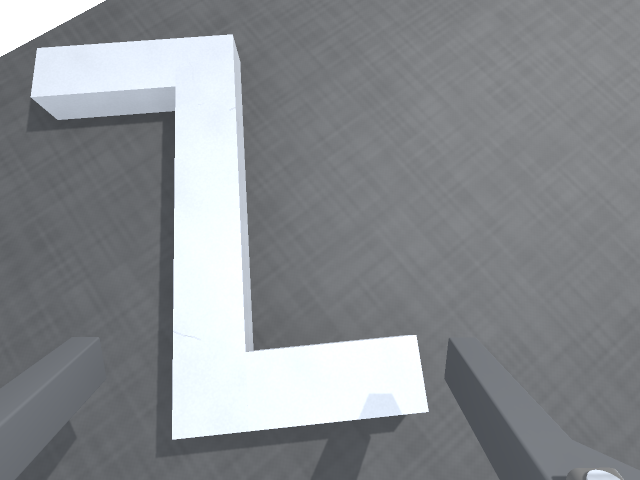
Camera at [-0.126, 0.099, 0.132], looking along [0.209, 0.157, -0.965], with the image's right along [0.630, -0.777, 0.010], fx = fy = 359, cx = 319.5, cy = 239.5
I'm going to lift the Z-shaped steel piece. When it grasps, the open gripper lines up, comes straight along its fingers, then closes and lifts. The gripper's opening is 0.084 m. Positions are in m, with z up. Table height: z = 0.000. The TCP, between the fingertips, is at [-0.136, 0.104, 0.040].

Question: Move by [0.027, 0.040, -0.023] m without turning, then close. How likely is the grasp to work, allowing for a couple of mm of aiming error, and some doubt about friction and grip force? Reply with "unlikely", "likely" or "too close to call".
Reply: too close to call

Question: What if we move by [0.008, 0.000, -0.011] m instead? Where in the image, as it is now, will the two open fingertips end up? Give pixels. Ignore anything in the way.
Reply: [146, 332] and [447, 333]

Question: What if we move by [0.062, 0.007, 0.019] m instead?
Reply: [238, 124] and [596, 127]

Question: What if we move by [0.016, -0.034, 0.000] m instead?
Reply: [249, 399] and [600, 399]

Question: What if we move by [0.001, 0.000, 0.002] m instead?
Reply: [100, 356] and [450, 357]

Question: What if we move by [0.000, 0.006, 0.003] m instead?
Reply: [79, 343] and [431, 344]

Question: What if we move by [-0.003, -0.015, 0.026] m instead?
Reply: [59, 443] and [564, 442]
